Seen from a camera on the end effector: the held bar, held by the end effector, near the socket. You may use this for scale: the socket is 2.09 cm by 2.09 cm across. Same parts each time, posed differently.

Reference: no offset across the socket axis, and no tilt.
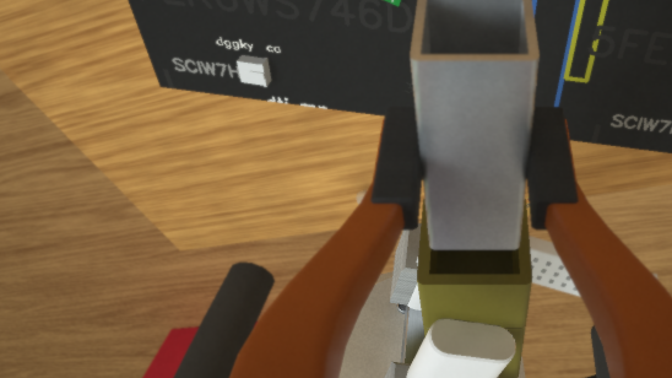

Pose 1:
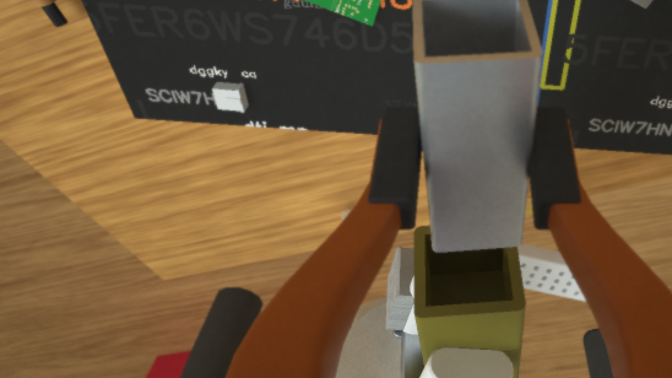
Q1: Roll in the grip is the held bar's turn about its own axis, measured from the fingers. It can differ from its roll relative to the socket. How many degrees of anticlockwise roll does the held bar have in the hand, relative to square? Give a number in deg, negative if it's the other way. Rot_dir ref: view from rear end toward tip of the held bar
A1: +5
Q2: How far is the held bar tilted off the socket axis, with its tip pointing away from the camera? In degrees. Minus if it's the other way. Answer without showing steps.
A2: 0
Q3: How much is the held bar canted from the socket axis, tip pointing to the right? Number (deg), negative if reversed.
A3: -1

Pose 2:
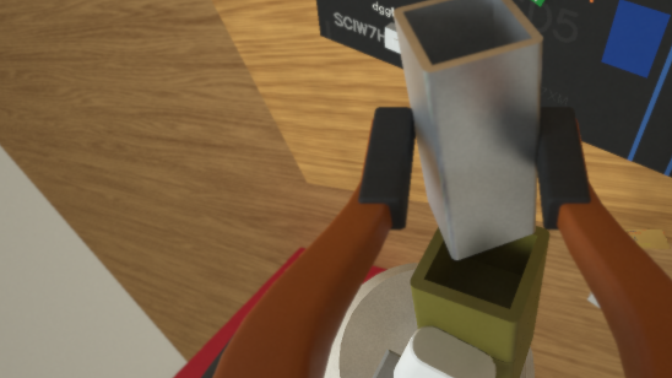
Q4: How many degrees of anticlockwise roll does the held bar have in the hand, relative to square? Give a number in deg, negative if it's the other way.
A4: +21
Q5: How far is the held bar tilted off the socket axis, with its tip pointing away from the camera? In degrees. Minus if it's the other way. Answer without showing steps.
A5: -1
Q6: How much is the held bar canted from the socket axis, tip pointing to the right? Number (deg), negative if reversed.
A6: +3

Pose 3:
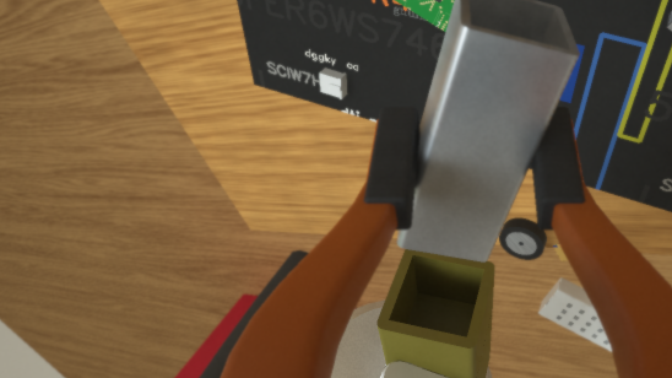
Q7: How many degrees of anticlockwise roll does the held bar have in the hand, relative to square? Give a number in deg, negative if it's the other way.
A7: +2
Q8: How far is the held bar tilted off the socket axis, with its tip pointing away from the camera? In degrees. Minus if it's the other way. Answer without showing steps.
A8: -6
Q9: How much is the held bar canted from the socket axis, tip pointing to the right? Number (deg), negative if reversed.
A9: -16

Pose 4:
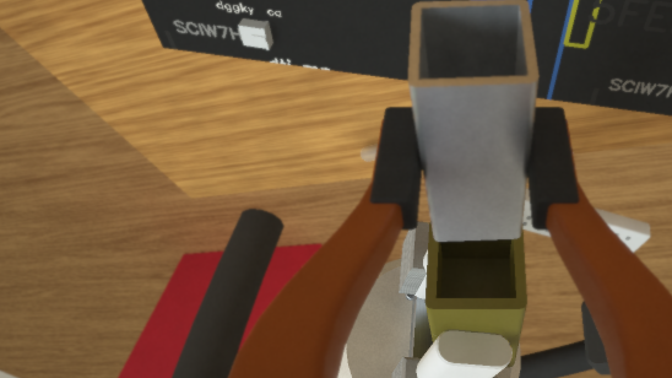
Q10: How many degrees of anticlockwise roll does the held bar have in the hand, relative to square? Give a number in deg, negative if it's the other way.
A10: +2
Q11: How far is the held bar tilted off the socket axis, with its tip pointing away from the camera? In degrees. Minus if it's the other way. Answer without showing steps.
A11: 0
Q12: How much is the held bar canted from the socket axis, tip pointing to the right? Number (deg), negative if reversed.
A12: +1

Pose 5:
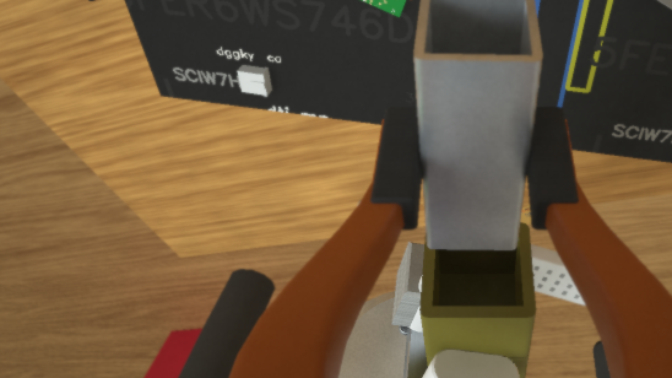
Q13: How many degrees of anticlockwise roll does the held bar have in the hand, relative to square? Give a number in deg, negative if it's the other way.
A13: 0
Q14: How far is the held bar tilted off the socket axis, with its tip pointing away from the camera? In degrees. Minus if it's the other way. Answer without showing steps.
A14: 0
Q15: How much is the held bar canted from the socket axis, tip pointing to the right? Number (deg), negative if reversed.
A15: -1

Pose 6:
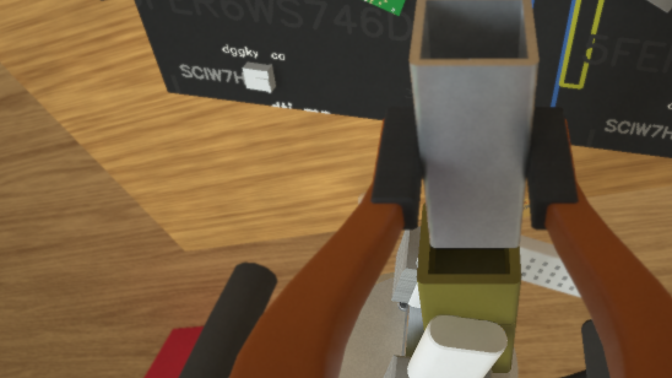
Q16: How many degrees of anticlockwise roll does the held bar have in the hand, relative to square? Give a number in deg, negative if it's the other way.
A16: 0
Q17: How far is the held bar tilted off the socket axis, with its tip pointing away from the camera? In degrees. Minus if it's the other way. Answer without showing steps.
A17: +2
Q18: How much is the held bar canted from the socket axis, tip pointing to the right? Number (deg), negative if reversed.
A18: 0

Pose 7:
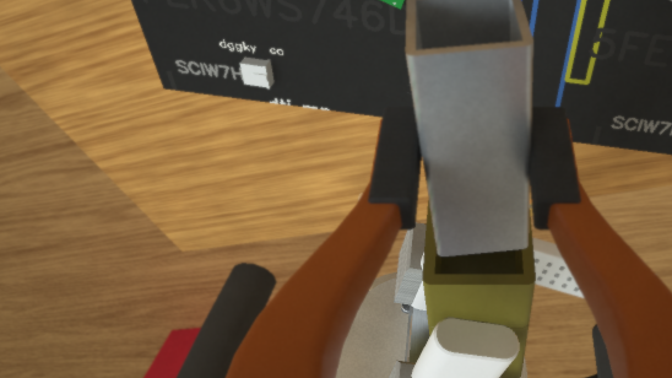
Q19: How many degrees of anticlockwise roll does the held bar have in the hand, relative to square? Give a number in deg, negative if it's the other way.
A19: +5
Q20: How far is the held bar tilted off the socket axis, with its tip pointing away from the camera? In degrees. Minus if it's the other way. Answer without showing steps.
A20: -3
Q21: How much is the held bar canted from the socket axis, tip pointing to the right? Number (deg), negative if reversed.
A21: +3
